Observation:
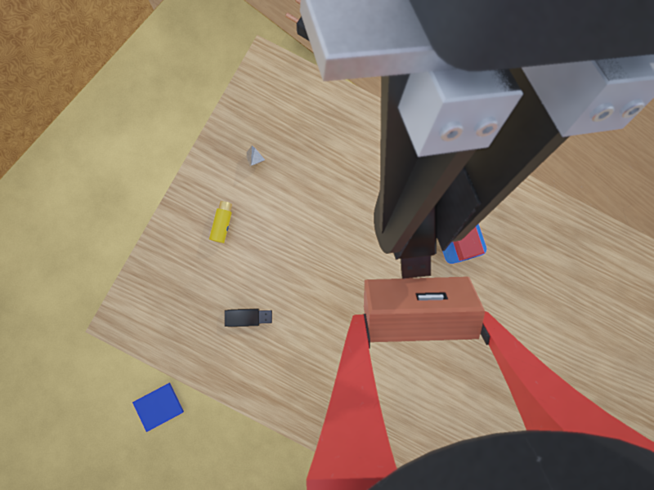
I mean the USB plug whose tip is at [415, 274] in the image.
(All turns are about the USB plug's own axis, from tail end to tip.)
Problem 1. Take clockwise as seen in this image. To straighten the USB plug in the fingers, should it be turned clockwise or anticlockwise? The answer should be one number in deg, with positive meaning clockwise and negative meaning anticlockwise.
-16
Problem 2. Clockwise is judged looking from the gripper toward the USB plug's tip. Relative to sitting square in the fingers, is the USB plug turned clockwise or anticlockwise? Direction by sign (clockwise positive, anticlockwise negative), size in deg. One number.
16
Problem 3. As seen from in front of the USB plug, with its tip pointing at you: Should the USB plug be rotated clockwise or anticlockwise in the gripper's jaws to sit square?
Clockwise
